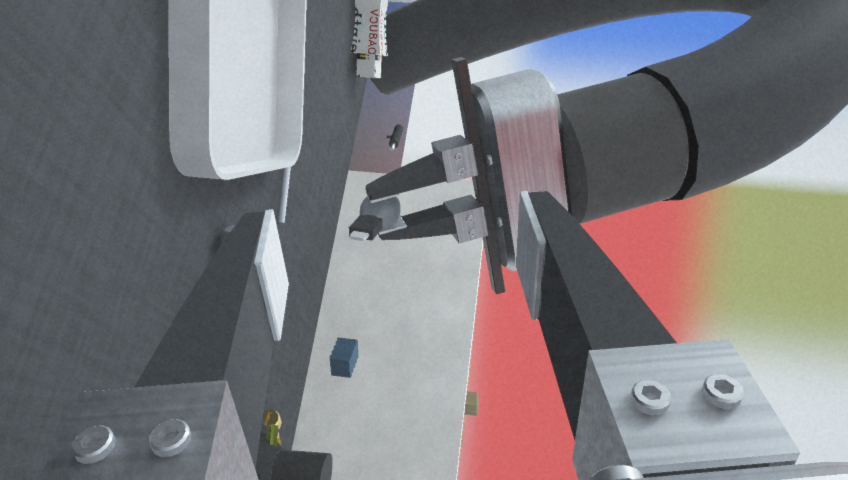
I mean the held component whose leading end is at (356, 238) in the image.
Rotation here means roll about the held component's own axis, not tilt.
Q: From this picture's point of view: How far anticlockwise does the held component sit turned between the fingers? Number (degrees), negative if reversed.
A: -12.8
